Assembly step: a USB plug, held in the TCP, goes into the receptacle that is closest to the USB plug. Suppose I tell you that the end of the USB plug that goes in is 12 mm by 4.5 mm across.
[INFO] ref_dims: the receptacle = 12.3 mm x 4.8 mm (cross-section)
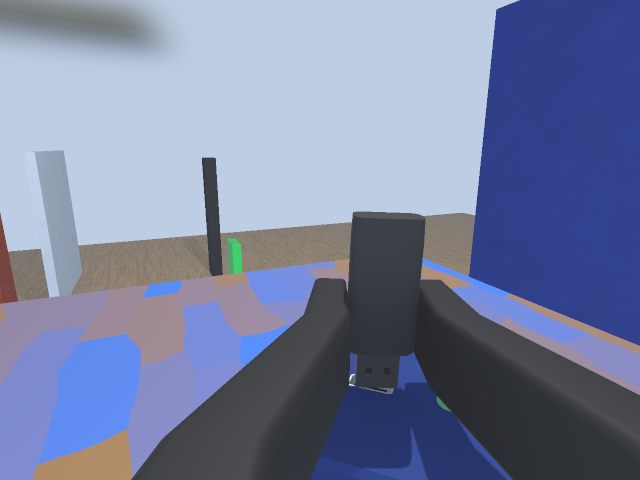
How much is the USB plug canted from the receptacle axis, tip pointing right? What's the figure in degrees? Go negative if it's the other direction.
-2
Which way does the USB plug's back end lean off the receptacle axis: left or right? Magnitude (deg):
right, 2°
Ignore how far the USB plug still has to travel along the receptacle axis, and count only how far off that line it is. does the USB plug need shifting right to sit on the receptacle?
no
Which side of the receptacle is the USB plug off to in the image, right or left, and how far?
Right, 1.3 mm
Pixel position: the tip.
[375, 383]
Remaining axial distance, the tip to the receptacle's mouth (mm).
0.3 mm
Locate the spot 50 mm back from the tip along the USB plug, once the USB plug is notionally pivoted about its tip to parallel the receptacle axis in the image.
[382, 215]
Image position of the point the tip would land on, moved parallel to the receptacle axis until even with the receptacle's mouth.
[375, 384]
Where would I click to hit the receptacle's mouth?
[371, 383]
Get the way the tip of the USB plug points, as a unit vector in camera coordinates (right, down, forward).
[-0.03, 0.97, 0.24]
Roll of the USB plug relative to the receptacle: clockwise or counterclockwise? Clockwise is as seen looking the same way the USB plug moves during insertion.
counterclockwise
